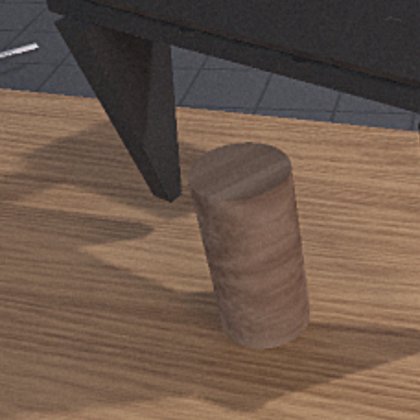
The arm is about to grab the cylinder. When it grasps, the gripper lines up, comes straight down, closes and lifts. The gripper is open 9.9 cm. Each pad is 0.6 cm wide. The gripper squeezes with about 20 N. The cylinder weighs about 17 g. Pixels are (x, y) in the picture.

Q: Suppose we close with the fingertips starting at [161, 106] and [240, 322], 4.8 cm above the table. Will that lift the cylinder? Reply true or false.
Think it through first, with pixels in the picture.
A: Way in: clear.
The fingers overlap it by 0.4 cm from their tips.
They meet a corner or a slope.
That's too steep for friction to hold.
Answer: false
